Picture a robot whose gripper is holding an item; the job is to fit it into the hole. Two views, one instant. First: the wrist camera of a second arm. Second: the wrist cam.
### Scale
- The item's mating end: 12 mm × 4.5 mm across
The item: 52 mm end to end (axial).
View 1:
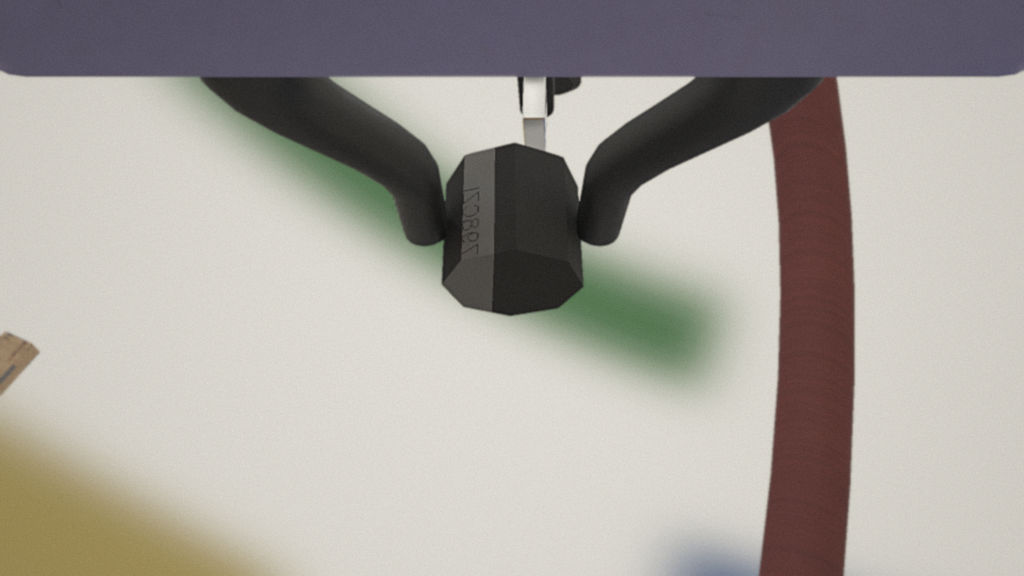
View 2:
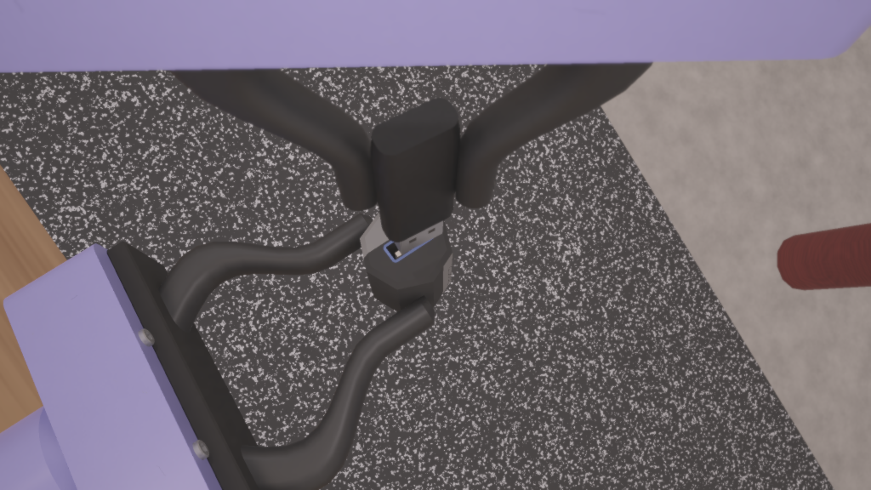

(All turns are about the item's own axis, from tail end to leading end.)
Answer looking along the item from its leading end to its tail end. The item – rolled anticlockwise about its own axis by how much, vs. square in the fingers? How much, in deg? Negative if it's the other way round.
-28

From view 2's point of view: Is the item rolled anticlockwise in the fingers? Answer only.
Yes

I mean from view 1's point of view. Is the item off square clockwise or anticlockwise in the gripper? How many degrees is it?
28 degrees clockwise

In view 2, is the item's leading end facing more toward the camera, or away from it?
Away

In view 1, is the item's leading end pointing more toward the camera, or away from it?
Toward

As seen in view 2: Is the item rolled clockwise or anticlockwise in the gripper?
Anticlockwise
